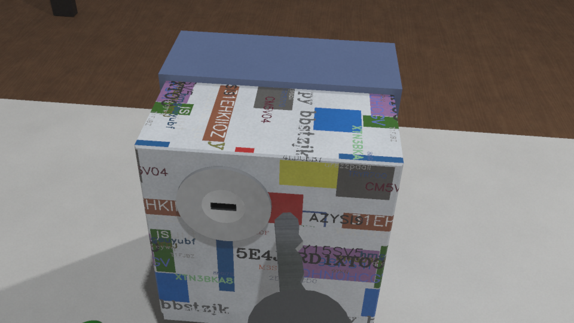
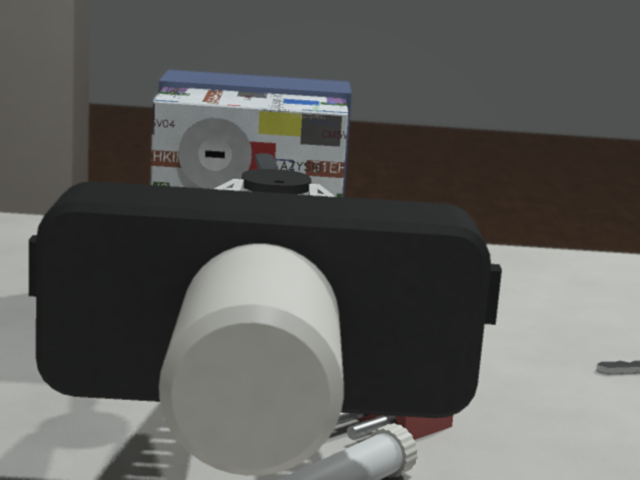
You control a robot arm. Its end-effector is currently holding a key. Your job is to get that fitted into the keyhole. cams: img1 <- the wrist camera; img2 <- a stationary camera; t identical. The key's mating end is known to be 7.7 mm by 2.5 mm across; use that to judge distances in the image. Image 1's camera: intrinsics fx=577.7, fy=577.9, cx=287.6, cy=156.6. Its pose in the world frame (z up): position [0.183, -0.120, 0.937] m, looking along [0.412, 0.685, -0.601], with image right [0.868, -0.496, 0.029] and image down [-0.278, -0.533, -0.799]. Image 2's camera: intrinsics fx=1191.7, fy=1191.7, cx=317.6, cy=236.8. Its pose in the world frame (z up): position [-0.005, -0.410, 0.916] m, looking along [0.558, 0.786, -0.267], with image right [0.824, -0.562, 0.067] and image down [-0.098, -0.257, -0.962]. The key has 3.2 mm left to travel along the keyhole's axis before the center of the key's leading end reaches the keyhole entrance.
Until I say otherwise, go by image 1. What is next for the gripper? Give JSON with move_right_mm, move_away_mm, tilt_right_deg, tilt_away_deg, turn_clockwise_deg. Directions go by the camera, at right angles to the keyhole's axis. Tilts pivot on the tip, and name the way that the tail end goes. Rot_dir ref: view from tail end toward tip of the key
{"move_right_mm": -19.6, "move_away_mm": 3.9, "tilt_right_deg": -8, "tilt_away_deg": 1, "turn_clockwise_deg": 0}
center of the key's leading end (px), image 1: (286, 215)
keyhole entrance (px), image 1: (223, 206)
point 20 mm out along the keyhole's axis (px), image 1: (211, 253)
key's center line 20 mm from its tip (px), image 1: (291, 265)
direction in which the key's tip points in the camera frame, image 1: [-0.07, -0.61, 0.79]
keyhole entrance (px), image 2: (215, 154)
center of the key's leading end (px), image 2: (263, 156)
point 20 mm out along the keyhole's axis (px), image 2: (211, 164)
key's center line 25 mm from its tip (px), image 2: (270, 170)
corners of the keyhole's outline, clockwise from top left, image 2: (205, 150), (225, 151), (224, 158), (204, 157)
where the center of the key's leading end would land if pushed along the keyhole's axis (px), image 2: (264, 154)
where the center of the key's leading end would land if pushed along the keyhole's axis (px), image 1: (287, 208)
